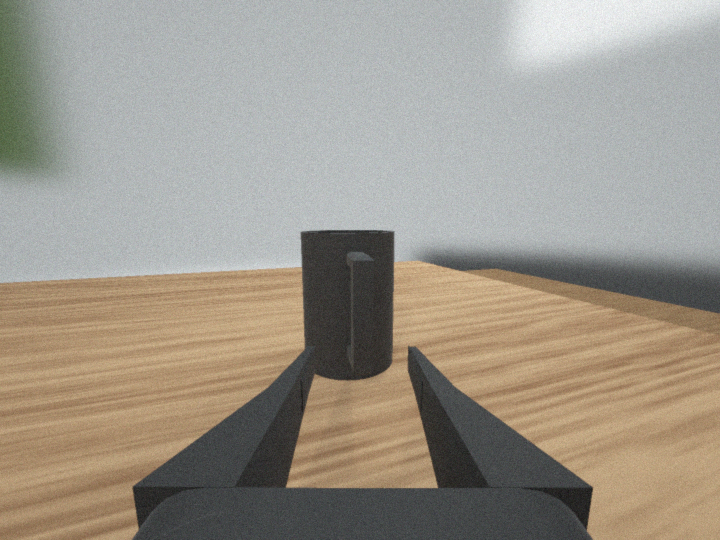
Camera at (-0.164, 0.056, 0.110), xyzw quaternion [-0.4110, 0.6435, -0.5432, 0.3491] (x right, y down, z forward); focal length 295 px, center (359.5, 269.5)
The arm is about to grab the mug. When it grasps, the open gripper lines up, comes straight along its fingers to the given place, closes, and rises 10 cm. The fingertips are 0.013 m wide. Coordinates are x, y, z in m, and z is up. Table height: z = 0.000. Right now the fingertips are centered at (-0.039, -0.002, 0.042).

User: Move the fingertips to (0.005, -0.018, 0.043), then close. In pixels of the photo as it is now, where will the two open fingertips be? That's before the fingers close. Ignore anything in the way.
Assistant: (319, 324) and (389, 324)

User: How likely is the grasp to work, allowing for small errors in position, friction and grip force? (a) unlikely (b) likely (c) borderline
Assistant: b
